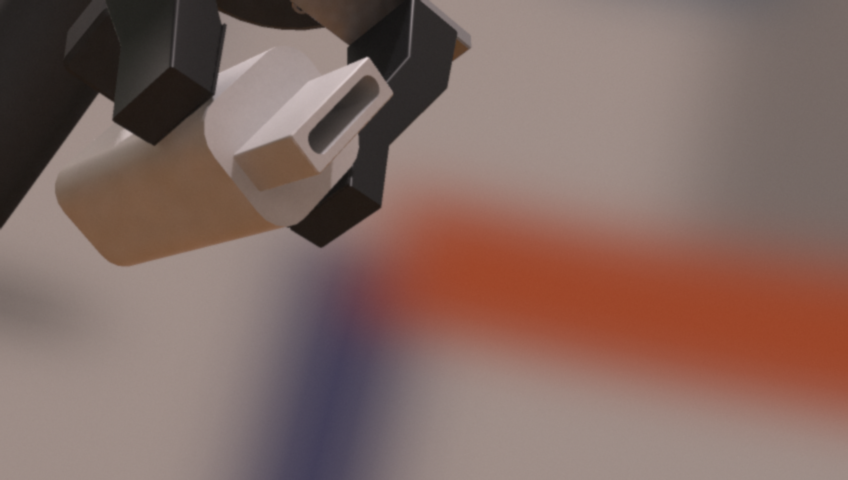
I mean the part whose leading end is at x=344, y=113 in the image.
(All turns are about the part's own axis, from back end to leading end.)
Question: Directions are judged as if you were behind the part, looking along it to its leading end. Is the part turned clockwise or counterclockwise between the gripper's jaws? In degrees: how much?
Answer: Counterclockwise, 22°
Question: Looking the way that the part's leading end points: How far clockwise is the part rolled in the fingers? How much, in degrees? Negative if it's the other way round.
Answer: -22
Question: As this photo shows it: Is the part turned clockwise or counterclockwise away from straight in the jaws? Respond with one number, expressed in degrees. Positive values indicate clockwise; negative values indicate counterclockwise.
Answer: 22
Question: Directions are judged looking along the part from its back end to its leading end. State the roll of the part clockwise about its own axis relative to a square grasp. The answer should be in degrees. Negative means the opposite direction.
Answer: -22
